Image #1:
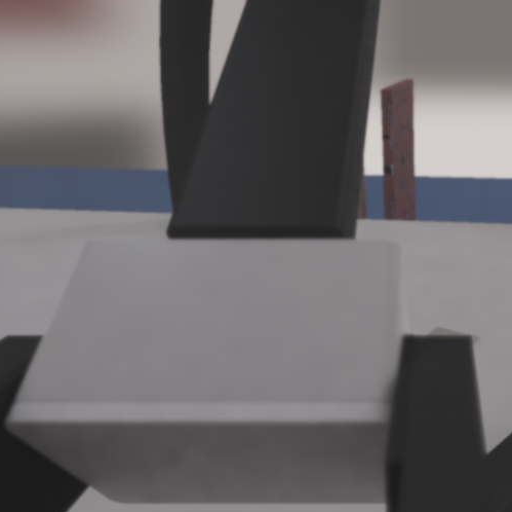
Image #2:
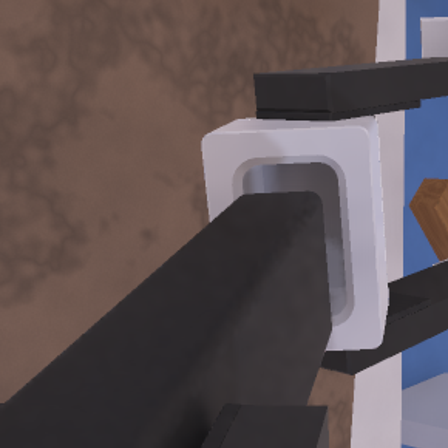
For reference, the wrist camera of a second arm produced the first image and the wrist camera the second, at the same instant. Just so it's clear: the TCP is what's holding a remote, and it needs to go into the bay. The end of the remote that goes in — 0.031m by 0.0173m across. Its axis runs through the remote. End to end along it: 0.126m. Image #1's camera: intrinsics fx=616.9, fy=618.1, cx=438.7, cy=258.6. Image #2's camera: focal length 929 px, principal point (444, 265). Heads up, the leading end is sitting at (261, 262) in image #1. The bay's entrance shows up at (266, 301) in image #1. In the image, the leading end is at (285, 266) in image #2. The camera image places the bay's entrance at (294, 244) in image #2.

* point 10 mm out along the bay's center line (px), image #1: (275, 255)
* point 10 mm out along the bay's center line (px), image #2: (287, 255)
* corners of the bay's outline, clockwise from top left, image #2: (238, 167), (336, 162), (347, 318), (254, 322)
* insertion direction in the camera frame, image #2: [-0.01, -0.25, 0.97]
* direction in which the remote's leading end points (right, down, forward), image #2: [-0.01, -0.25, 0.97]
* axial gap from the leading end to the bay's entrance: 8.9 mm
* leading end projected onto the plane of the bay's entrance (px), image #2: (292, 256)
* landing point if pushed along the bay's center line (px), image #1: (252, 303)

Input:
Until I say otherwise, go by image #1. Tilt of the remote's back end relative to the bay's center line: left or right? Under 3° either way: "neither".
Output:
neither

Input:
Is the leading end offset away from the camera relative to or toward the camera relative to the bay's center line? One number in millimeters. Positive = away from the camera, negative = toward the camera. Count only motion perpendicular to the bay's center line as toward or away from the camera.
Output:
1.5

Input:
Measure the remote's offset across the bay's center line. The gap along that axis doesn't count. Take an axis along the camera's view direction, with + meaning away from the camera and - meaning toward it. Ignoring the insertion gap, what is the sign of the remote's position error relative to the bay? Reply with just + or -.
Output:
+

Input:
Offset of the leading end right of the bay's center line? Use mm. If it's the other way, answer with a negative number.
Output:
-2.1

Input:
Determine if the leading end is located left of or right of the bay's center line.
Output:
left

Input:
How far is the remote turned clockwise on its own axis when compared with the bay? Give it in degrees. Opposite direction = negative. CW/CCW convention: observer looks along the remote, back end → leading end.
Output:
0

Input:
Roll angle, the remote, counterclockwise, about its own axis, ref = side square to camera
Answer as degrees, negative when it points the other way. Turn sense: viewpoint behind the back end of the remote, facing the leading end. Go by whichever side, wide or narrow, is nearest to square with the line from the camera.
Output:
-20

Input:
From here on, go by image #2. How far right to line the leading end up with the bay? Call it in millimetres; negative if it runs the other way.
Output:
0.6
